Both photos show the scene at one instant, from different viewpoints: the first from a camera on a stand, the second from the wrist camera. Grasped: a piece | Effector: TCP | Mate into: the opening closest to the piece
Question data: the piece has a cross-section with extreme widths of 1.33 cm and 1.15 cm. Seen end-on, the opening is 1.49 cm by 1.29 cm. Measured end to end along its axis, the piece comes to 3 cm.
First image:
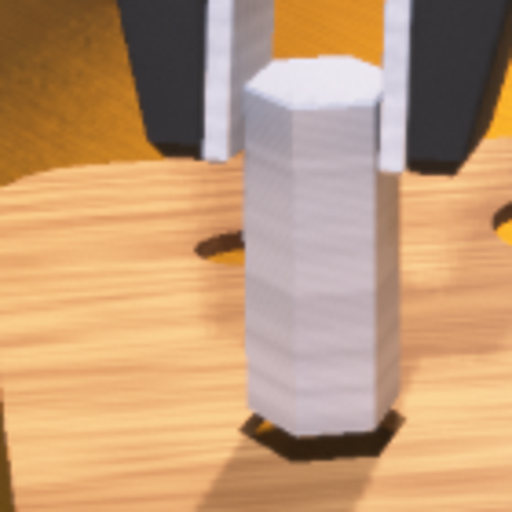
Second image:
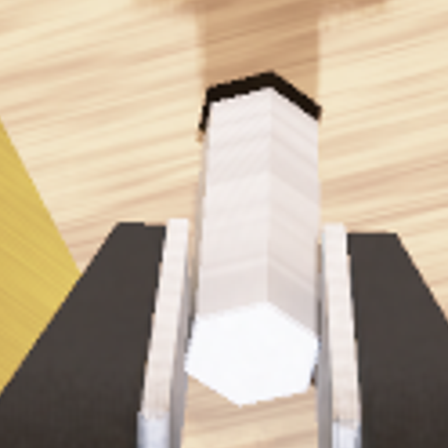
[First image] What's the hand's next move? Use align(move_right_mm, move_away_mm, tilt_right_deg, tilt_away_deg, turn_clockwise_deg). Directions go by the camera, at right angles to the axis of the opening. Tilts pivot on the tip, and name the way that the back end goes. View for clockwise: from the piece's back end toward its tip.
align(0.0, -0.1, 0, 0, 0)
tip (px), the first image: [323, 405]
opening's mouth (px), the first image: [323, 424]
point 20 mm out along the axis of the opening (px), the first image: [321, 210]
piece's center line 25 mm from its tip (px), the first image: [322, 134]
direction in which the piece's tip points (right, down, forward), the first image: [0.02, 0.94, 0.35]
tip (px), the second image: [258, 134]
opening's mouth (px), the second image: [258, 124]
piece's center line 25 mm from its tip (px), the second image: [253, 314]
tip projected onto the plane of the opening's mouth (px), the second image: [259, 123]
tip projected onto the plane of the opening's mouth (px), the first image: [323, 424]
